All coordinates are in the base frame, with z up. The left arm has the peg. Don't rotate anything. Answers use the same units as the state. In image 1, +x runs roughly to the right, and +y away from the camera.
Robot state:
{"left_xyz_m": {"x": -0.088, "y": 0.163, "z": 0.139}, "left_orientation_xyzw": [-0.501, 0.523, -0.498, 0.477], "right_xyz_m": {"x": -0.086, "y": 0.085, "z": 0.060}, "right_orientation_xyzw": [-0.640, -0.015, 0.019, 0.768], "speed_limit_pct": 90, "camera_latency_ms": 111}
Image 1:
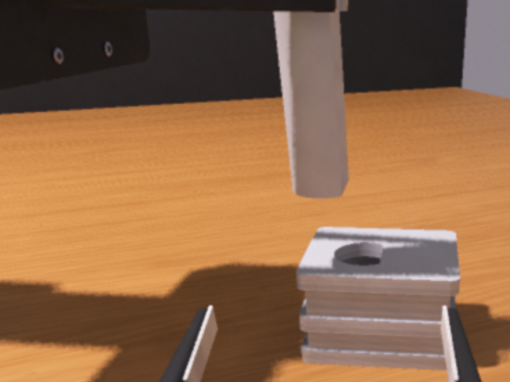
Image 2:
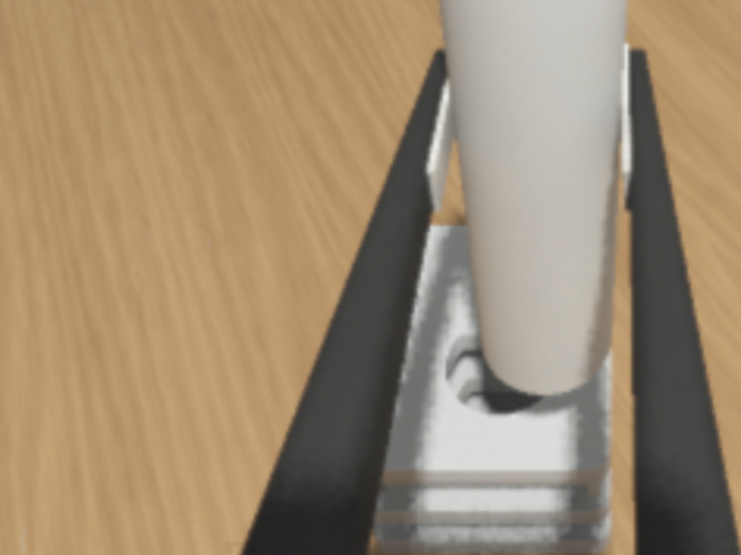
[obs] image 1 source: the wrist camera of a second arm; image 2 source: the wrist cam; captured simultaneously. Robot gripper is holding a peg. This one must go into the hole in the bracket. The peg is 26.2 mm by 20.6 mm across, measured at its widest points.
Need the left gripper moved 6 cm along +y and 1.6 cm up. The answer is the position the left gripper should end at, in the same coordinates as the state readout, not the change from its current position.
{"x": -0.088, "y": 0.223, "z": 0.155}
